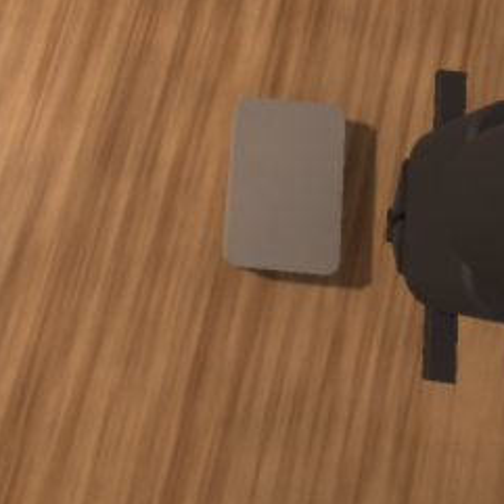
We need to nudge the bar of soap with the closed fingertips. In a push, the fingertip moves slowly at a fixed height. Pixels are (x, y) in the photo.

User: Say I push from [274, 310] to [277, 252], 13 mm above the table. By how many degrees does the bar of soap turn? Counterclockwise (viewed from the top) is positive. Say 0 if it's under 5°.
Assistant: 0
